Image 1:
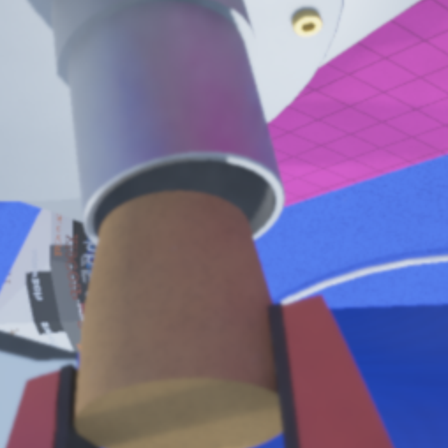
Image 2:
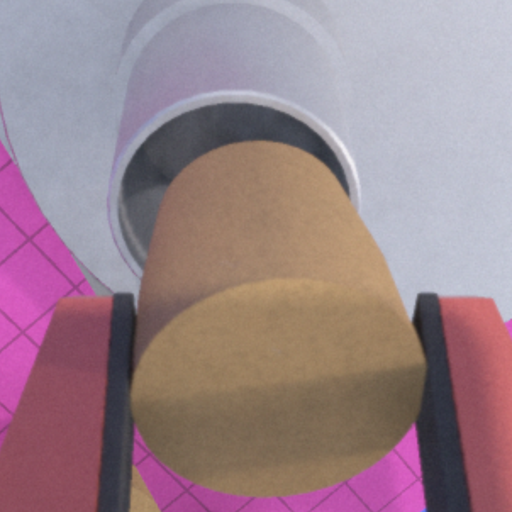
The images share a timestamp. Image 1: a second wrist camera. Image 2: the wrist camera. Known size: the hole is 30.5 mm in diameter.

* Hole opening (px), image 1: (185, 215)
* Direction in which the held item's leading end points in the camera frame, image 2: [-0.07, -0.65, 0.76]
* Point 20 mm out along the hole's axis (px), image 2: (235, 294)
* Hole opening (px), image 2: (234, 212)

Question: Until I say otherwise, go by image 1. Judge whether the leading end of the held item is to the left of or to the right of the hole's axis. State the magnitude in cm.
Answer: 0.23 cm left

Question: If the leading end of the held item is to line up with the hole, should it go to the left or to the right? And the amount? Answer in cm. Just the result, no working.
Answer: 0.23 cm right
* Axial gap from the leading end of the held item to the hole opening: 0.33 cm
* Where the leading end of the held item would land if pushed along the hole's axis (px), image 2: (252, 213)

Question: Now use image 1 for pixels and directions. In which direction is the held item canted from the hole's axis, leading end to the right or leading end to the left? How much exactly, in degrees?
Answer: 5 degrees right

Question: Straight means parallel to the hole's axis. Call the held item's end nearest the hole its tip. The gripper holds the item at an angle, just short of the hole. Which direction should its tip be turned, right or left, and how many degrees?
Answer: Left, 5 degrees

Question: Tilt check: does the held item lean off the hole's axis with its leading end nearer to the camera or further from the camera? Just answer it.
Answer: Further

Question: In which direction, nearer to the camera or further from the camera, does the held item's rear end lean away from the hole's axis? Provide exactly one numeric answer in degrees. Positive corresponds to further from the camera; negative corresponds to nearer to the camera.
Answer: -4
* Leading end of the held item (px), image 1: (174, 236)
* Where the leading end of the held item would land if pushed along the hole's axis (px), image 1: (172, 219)

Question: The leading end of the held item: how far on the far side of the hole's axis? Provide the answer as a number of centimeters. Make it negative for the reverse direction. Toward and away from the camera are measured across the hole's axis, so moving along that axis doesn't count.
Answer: 0.06

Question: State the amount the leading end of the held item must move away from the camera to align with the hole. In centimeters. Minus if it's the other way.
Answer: -0.06
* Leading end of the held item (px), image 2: (252, 225)
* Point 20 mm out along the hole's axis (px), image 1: (204, 325)
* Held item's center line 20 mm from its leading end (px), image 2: (268, 323)

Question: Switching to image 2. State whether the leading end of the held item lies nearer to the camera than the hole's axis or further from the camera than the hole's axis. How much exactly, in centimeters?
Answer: 0.02 cm further

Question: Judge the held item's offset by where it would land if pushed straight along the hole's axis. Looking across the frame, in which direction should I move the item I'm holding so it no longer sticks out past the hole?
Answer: To the left.
